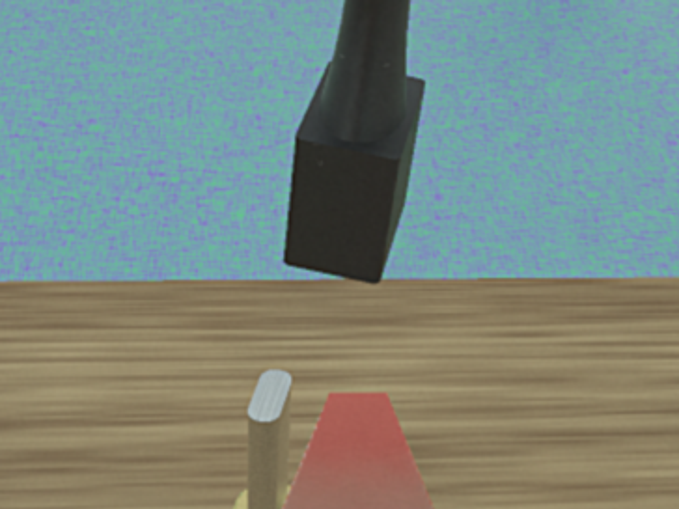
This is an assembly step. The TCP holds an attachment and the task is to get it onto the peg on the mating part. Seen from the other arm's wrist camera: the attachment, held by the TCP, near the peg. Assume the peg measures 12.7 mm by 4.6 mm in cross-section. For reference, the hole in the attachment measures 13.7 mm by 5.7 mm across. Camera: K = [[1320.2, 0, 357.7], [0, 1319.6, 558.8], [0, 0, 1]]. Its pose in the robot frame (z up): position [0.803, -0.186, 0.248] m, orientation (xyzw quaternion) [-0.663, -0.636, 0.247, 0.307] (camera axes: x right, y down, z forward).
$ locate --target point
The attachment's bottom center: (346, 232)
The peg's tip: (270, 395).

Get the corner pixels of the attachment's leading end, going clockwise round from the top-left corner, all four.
(315, 182), (406, 201), (379, 287), (281, 266)
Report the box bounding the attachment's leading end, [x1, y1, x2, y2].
[281, 182, 406, 287]
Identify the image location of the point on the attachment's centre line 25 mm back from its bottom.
(371, 42)
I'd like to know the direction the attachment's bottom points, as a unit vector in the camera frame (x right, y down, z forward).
[-0.12, 0.68, 0.72]
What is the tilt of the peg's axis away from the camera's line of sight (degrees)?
53°
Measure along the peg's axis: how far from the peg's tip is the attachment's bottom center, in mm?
30 mm
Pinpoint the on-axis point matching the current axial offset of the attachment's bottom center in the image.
(273, 205)
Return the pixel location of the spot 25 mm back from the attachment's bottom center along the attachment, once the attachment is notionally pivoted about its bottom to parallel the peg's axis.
(358, 36)
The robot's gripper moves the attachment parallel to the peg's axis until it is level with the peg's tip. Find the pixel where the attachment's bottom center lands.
(334, 422)
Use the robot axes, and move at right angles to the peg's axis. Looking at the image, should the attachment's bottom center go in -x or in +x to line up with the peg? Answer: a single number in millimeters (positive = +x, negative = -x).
-6
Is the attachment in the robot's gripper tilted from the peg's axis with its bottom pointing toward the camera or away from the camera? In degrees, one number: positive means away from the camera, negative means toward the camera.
3
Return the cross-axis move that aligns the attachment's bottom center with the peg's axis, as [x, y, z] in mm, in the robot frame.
[-6.4, -9.0, 0.0]
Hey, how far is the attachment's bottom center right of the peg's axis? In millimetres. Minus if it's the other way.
9
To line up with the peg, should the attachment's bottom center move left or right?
left
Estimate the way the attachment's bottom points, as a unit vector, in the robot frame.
[-0.05, -0.06, -1.00]
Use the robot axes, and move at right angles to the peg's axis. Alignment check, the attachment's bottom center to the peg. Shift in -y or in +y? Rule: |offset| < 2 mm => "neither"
-y
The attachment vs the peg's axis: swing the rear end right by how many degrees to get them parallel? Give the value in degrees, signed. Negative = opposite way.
-3
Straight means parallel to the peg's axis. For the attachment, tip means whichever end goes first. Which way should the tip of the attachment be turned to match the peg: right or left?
Right
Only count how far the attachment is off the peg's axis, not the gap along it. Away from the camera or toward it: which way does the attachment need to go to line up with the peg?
away
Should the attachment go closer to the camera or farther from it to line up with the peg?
Farther
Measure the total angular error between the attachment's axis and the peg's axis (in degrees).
5°
